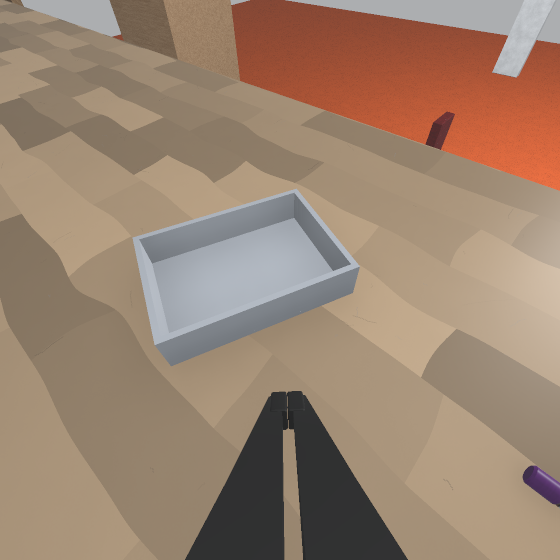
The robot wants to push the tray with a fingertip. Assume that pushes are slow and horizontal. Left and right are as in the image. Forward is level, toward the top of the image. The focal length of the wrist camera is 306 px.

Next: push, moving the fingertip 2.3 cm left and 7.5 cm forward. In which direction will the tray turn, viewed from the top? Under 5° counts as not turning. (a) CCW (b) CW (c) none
c

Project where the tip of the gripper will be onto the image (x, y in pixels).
[250, 279]

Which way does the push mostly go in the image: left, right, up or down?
up

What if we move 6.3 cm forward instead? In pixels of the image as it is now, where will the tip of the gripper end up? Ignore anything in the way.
[285, 294]

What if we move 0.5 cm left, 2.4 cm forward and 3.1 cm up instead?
[273, 325]
